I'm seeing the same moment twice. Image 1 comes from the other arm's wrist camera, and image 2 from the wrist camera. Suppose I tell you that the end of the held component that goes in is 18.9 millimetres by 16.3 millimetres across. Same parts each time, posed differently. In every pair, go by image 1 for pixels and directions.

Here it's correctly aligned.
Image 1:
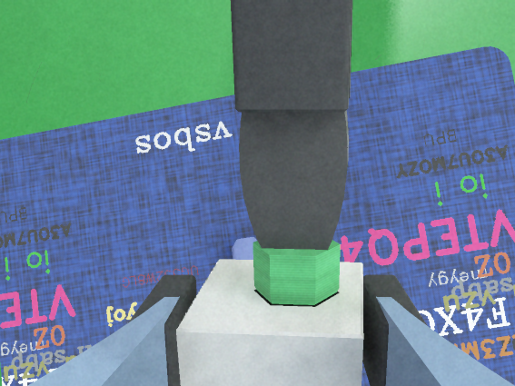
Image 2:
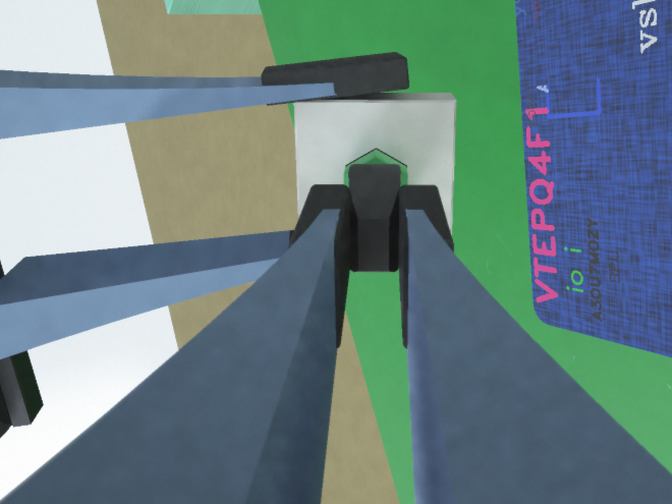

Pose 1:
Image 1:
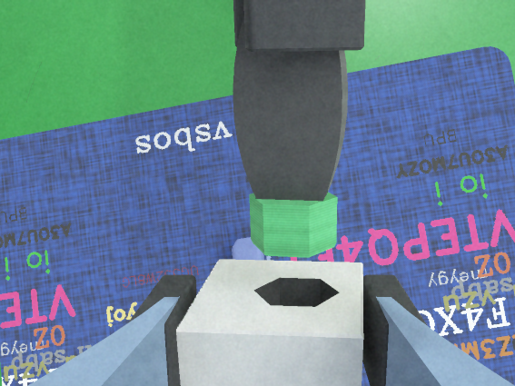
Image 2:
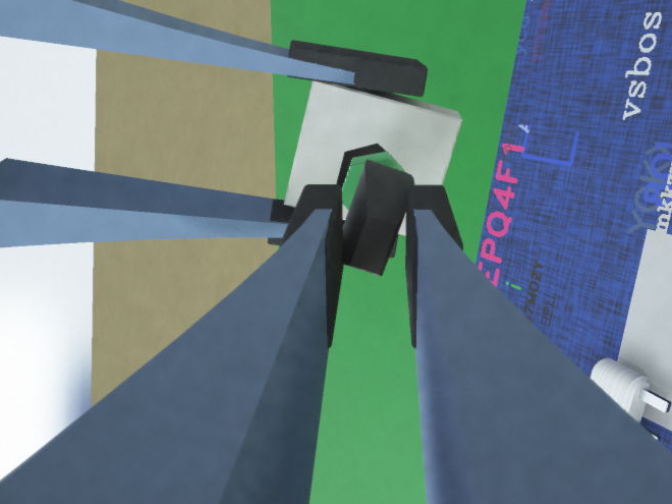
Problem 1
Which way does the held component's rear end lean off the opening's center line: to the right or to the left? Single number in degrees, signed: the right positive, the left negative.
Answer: 0
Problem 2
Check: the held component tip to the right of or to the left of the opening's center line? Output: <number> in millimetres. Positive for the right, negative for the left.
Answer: -0.7
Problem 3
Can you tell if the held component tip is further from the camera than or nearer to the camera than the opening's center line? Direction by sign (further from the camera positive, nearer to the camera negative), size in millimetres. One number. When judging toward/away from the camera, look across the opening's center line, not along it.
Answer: +2.0
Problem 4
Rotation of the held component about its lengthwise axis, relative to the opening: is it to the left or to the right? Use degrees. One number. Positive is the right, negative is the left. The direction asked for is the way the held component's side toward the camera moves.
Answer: -4
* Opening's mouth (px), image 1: [296, 291]
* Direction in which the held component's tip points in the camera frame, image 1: [0.01, 0.91, 0.42]

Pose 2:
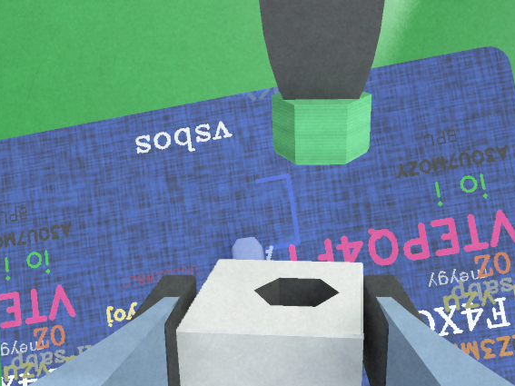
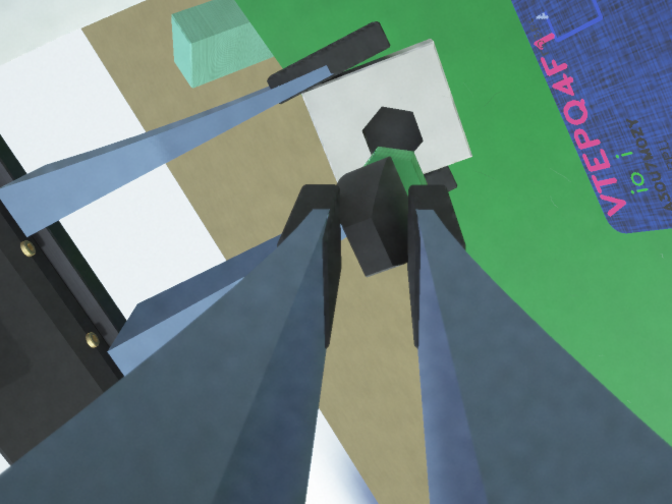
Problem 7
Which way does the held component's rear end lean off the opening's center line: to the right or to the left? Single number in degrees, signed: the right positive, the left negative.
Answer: 0
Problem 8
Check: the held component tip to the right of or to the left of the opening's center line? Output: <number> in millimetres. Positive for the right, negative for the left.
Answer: +5.0
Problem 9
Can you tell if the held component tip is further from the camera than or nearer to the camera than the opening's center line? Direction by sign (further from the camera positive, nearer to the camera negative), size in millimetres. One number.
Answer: -2.7
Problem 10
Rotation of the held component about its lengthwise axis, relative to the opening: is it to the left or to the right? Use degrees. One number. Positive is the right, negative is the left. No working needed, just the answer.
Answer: +3
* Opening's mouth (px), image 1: [296, 291]
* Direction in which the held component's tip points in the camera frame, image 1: [0.02, 0.85, 0.53]

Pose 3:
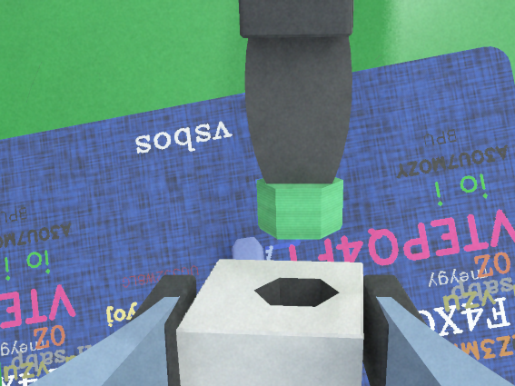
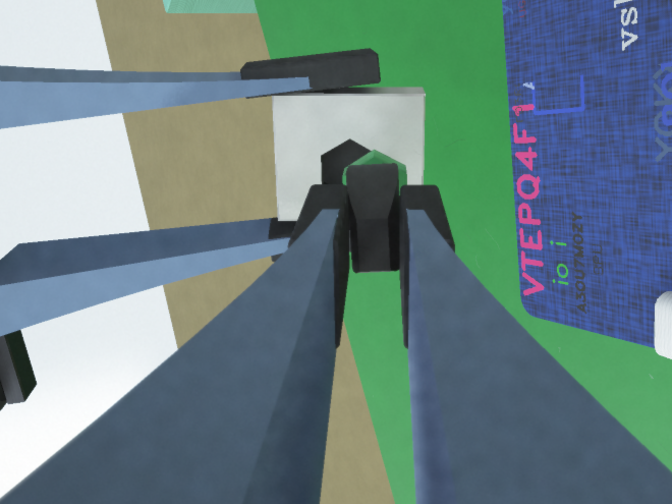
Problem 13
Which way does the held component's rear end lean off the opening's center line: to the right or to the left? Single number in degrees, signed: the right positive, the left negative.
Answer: 0
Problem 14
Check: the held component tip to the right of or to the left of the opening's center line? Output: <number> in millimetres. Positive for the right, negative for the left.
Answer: +0.8
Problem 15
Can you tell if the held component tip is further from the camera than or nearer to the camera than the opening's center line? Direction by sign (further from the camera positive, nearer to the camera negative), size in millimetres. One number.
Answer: +7.4
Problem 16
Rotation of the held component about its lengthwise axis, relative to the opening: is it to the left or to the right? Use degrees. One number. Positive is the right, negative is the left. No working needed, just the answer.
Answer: +3
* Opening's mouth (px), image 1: [296, 291]
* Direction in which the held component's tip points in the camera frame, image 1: [0.01, 0.91, 0.42]

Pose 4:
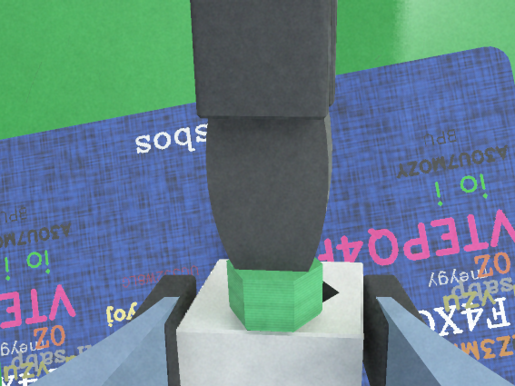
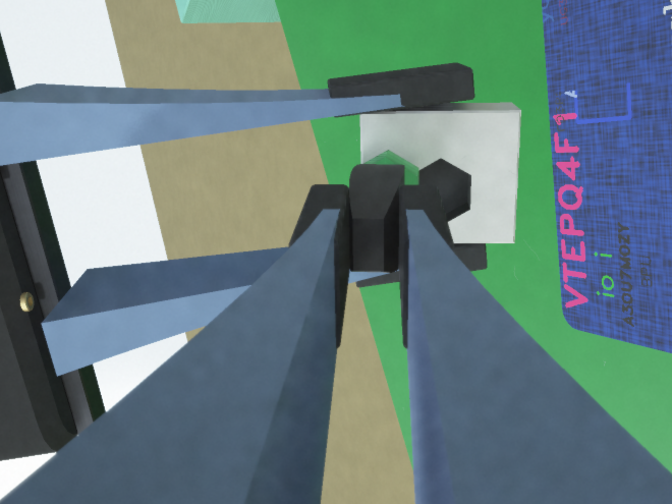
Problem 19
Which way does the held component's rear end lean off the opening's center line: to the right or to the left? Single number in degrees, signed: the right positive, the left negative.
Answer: 0
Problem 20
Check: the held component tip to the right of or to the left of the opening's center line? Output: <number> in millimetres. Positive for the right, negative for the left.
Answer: -4.5
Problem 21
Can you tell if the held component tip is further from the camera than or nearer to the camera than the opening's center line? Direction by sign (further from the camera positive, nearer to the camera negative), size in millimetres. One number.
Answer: -13.6
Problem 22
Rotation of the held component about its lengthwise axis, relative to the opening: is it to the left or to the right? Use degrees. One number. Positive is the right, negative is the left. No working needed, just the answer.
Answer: -1
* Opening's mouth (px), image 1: [296, 291]
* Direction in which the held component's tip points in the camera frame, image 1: [0.02, 0.87, 0.49]

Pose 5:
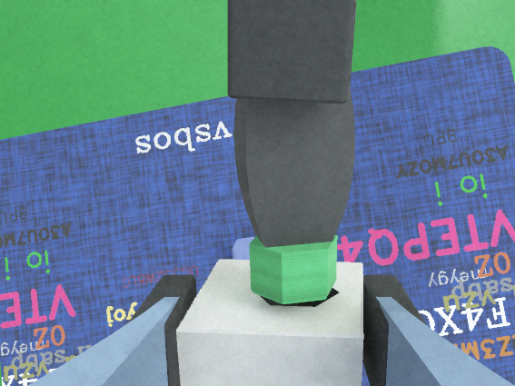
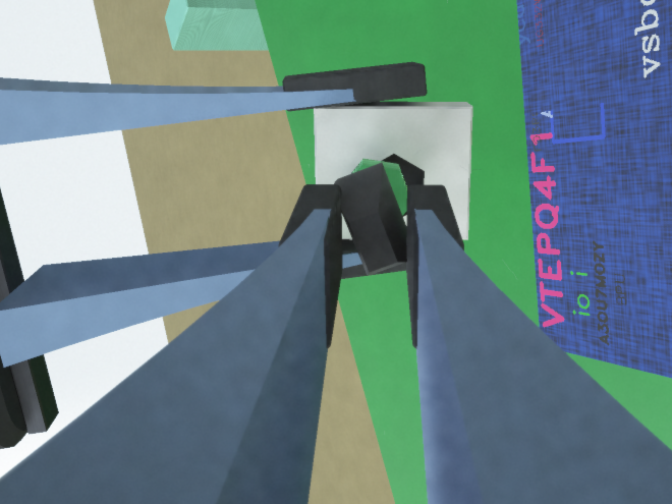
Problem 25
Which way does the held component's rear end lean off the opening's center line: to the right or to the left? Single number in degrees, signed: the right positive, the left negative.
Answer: 0
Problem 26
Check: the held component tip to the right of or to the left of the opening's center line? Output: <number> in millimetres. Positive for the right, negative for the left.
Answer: -0.5
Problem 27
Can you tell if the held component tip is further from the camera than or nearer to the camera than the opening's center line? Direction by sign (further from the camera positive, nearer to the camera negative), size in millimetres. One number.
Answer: -4.8
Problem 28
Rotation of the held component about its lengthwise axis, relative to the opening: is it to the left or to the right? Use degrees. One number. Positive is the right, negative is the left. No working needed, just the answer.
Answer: +21
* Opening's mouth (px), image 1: [296, 291]
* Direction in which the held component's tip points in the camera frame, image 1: [0.01, 0.91, 0.42]
